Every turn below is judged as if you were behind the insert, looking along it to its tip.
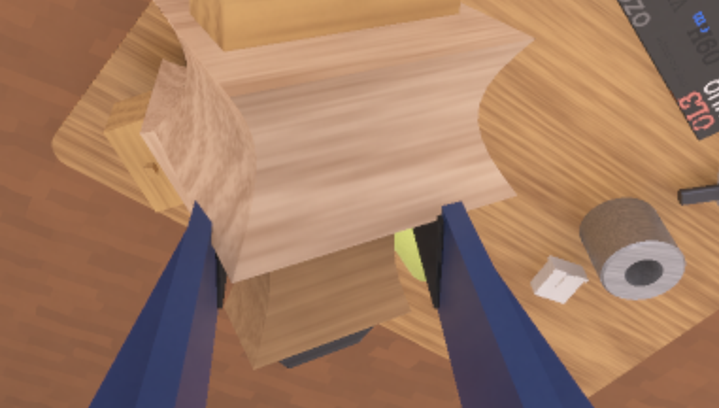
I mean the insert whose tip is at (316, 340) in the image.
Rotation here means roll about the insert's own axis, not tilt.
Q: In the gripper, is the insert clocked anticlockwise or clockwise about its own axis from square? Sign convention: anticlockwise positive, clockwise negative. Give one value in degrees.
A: 24
